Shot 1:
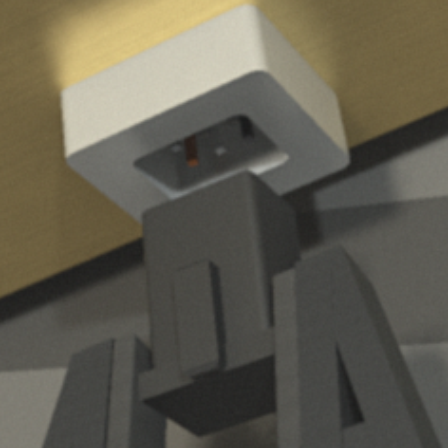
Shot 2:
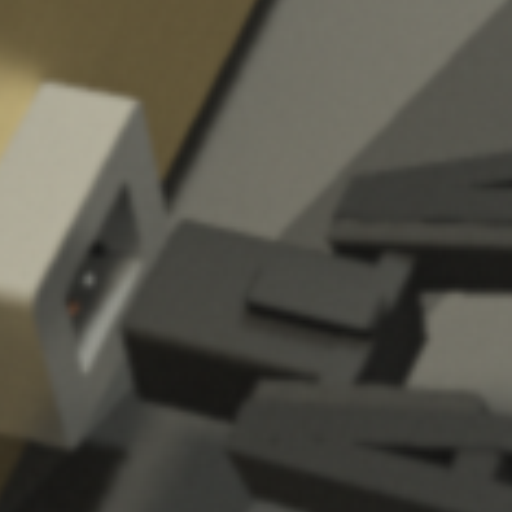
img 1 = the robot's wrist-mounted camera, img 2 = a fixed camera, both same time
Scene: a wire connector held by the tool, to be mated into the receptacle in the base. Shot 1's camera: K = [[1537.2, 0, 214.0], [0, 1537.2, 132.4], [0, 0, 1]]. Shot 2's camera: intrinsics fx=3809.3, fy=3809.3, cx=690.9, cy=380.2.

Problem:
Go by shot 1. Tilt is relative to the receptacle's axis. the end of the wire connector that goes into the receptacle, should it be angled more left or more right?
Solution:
left
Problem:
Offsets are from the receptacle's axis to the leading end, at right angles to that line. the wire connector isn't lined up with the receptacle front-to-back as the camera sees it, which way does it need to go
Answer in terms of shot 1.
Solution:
forward, toward the camera
